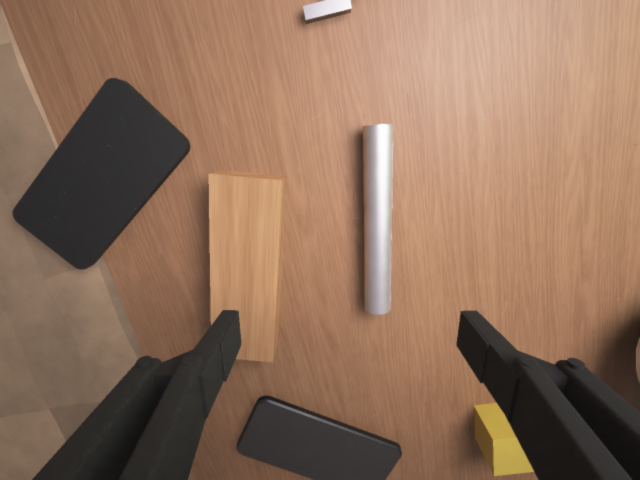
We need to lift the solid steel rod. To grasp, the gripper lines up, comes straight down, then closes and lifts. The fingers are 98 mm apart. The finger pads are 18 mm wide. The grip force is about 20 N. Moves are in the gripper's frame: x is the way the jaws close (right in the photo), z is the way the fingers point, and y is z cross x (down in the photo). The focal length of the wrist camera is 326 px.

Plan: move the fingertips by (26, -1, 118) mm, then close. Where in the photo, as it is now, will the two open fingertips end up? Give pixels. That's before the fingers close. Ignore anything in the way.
(310, 245) and (434, 245)

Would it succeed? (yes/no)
yes
